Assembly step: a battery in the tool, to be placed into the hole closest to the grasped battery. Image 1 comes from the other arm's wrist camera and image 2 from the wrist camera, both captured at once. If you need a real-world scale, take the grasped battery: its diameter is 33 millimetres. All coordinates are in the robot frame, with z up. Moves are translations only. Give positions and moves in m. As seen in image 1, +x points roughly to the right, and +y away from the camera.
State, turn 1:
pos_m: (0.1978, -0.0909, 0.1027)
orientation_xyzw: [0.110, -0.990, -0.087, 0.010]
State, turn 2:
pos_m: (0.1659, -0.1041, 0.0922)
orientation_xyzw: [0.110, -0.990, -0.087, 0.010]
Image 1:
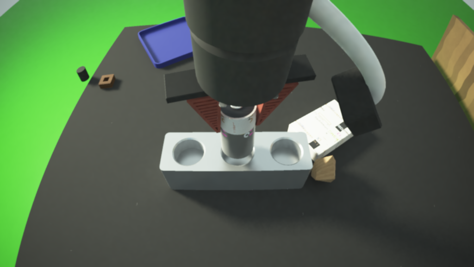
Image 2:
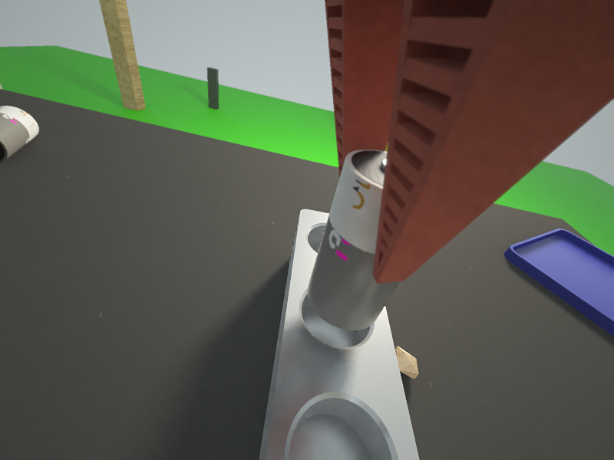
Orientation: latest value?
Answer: [0.110, -0.990, -0.087, 0.010]

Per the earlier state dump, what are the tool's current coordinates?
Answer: (0.1659, -0.1041, 0.0922)

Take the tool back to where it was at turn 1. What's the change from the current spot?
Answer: (0.0319, 0.0132, 0.0105)

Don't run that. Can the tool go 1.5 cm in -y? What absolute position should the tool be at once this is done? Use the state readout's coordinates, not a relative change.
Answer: (0.1659, -0.1191, 0.0922)
